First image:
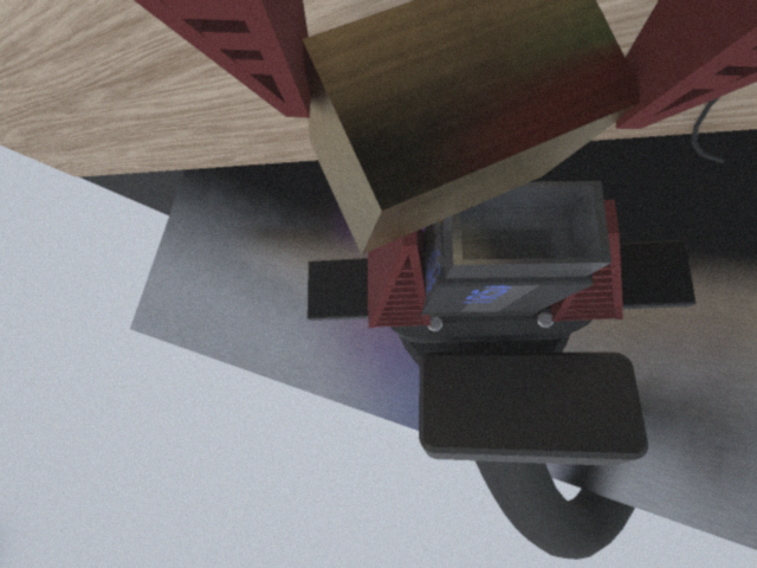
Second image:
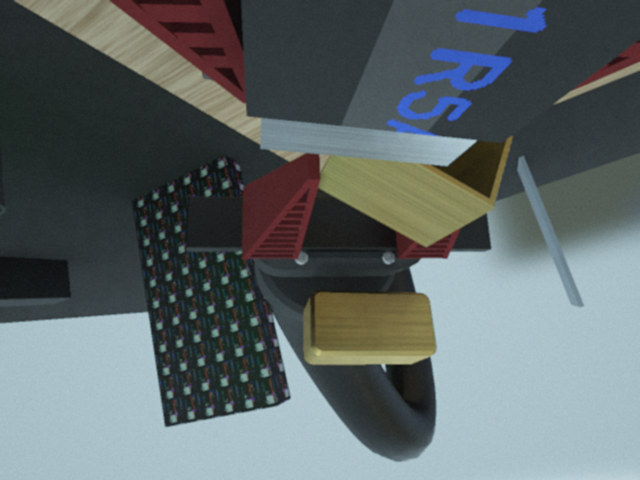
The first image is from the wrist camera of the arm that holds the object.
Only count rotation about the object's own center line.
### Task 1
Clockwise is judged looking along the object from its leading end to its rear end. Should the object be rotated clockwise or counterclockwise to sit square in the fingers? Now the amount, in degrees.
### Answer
Counterclockwise, 27 degrees

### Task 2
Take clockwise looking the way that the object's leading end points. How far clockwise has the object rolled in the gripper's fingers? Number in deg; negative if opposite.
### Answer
-27
